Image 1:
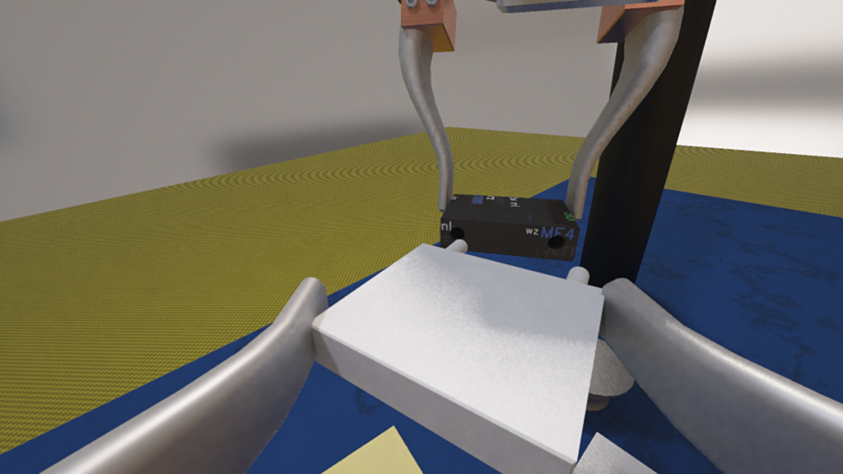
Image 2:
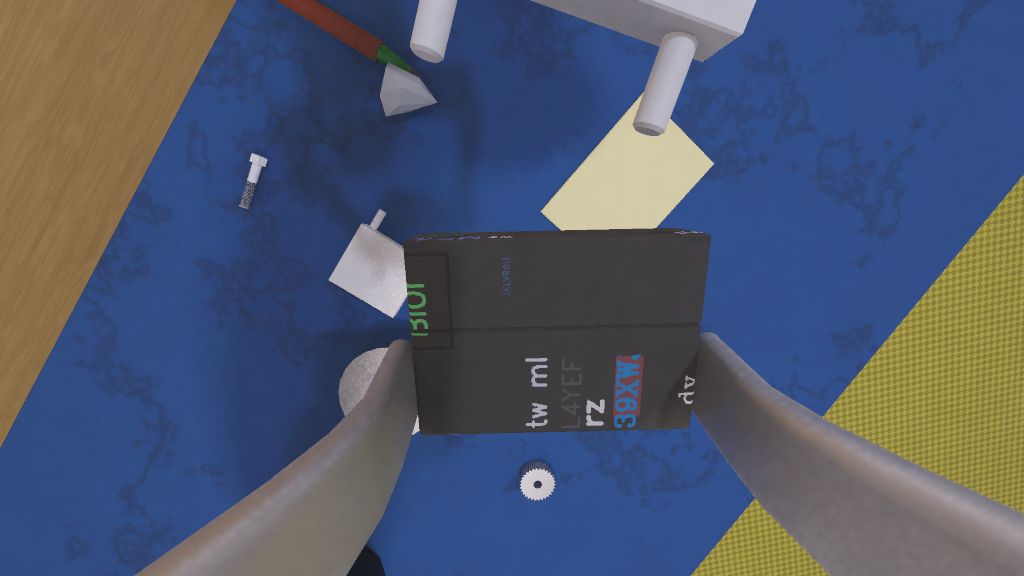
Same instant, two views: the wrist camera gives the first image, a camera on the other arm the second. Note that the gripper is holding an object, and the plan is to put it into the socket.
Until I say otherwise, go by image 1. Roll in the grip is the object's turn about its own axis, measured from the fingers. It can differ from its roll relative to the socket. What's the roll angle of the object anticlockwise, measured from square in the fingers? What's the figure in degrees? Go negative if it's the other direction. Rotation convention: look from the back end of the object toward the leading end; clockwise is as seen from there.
1

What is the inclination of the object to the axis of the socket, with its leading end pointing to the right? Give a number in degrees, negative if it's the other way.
18

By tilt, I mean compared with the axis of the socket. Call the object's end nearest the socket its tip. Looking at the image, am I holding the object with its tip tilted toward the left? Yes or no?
No

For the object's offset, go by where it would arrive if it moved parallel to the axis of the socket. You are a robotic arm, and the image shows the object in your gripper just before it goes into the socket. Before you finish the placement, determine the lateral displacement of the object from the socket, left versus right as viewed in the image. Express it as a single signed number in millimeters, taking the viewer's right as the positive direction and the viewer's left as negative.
+3 mm

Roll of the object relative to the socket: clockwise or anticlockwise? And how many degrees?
0°

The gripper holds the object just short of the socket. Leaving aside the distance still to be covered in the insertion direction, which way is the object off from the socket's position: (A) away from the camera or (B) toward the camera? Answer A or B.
B

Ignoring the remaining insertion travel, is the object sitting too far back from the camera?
No.
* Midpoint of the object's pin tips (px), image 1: (514, 258)
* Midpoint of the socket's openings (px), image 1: (505, 238)
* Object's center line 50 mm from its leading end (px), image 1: (441, 355)
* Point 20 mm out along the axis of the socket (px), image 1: (505, 261)
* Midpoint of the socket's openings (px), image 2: (552, 233)
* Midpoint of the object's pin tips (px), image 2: (539, 95)
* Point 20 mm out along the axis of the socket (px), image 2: (553, 118)
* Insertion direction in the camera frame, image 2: [0.02, 0.97, 0.25]
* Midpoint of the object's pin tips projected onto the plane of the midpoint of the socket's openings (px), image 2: (538, 235)
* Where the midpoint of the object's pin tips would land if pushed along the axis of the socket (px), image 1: (513, 232)
